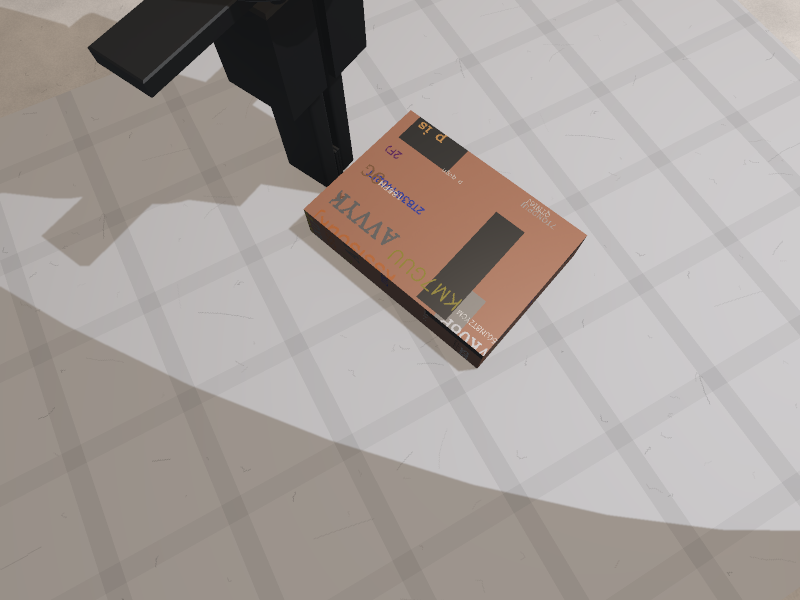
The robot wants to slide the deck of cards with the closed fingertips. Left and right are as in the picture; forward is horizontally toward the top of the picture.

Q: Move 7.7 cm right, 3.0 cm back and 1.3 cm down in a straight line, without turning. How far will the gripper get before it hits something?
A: About 0.7 cm
